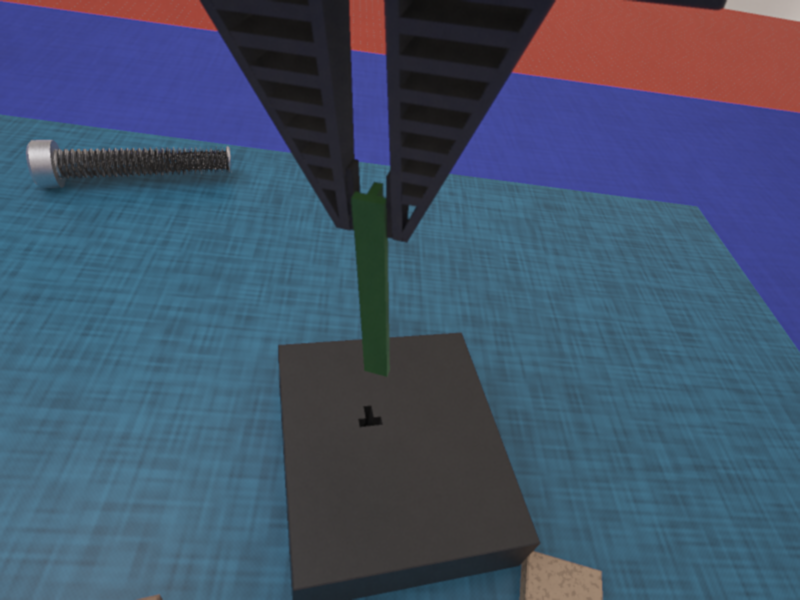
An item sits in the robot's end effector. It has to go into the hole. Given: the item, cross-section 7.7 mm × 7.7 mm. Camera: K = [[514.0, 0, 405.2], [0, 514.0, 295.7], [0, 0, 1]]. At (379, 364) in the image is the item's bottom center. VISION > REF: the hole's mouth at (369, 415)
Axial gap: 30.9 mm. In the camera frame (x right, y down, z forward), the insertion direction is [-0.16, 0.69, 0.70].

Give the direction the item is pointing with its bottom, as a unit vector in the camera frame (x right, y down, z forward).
[-0.02, 0.68, 0.73]
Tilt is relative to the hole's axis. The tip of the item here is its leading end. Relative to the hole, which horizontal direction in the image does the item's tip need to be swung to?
Left
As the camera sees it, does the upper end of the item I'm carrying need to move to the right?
Yes
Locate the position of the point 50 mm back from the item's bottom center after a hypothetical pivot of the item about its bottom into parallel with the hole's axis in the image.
(403, 246)
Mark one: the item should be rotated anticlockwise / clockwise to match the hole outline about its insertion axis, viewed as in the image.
anticlockwise
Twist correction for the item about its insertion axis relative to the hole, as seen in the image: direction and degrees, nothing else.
counterclockwise 29°
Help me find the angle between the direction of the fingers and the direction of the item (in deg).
0°
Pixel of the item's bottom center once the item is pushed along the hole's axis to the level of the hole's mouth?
(369, 415)
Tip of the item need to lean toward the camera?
Yes
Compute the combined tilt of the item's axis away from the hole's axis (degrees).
8°
